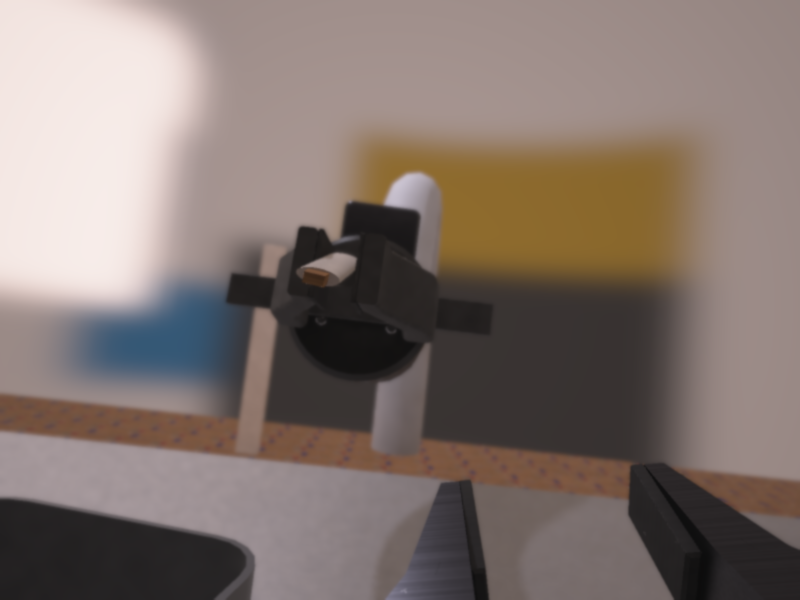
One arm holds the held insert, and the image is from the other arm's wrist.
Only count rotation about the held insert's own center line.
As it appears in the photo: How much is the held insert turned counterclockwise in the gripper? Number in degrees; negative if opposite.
-7
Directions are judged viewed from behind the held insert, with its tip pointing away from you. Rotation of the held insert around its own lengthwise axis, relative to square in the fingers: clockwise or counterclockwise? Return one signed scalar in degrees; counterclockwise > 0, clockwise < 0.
+7
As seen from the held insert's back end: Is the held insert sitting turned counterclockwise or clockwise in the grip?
Counterclockwise
